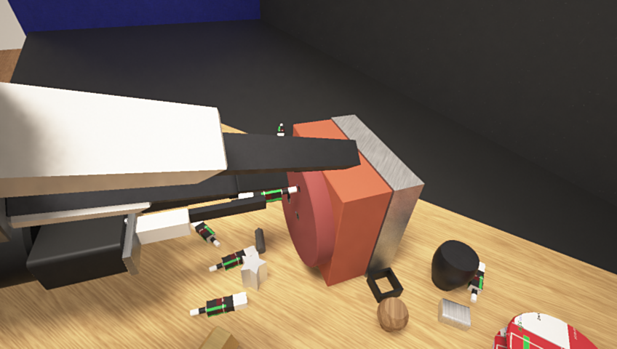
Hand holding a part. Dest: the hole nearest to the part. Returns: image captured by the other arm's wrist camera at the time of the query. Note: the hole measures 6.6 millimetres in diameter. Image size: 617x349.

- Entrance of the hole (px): (299, 189)
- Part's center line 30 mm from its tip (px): (266, 194)
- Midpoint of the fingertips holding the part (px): (262, 194)
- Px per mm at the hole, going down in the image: 1.0
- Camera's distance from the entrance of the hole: 29.8 cm
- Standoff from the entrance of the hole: 3.8 mm
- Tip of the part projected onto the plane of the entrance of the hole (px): (299, 188)
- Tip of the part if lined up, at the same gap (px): (295, 189)
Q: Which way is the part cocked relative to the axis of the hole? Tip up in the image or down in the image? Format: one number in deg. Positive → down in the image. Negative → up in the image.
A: 0.8
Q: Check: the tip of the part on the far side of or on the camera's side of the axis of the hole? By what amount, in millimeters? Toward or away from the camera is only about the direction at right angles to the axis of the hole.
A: Can't tell exactly from this view: somewhere between 15.0 mm to the camera's side and 1.0 mm to the far side. A closer look or another angle would help.
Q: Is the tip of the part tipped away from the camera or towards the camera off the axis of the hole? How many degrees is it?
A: Unclear from this view: somewhere between 34.0° towards and 5.0° towards. I'd look again from closer, or from another side.
